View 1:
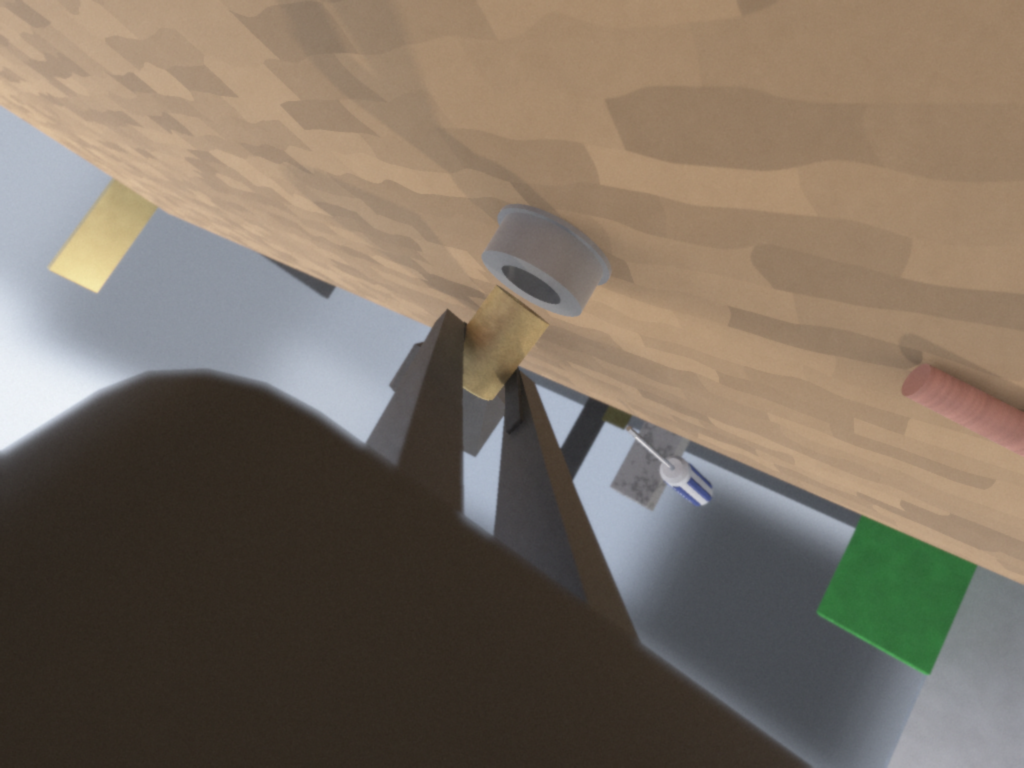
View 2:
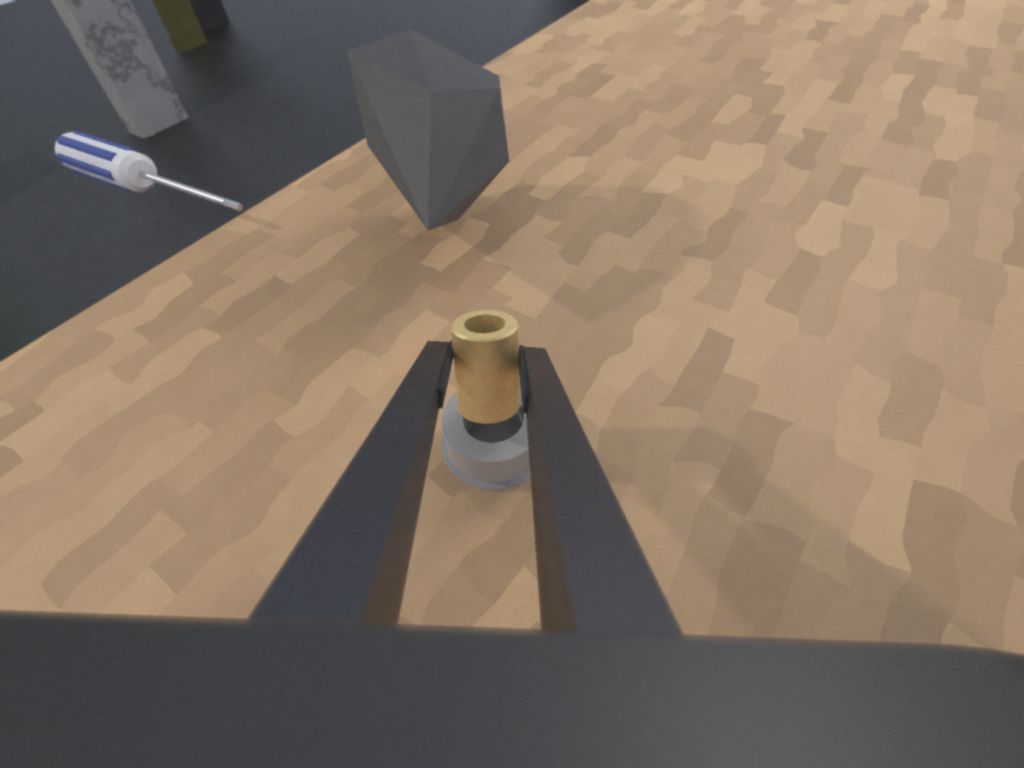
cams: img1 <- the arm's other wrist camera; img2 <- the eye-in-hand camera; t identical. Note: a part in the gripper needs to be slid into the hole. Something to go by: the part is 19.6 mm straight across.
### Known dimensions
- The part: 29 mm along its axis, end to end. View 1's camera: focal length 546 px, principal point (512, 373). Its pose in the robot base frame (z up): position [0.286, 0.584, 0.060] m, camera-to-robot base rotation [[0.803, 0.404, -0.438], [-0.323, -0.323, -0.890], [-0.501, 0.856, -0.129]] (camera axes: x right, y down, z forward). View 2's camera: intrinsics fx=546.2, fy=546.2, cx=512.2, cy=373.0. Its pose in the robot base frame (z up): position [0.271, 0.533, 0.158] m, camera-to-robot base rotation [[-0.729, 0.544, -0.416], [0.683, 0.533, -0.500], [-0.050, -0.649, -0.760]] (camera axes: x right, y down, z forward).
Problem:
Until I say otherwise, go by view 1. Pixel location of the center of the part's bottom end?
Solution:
(522, 304)
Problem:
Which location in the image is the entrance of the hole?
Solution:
(530, 285)
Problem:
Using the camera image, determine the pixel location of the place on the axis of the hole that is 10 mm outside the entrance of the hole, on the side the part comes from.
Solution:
(513, 313)
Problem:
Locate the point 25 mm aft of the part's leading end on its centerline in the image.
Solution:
(473, 371)
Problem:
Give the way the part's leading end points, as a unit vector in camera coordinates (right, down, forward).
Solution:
[0.60, -0.79, -0.16]
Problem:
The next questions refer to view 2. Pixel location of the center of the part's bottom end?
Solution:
(488, 404)
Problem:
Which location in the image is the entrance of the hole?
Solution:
(493, 416)
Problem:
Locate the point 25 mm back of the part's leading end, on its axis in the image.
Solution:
(485, 334)
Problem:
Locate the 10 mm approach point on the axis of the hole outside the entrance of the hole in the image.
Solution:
(490, 397)
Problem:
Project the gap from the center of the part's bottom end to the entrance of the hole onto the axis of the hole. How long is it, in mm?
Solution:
6.1 mm
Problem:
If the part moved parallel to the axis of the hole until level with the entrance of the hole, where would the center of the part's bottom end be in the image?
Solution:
(490, 416)
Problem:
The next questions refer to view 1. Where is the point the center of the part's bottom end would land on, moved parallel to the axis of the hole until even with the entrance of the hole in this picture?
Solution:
(533, 287)
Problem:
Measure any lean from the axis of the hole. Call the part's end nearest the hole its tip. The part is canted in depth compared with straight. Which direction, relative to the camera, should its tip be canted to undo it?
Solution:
Away from the camera
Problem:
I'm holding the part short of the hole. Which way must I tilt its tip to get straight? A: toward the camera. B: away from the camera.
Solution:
B
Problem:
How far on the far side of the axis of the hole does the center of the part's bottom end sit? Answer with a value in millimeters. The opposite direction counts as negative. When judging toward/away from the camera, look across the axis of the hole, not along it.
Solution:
0.5
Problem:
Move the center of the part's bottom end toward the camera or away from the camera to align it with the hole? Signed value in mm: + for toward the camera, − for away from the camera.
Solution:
0.5
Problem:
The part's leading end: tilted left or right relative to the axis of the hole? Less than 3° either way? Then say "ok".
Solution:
Right
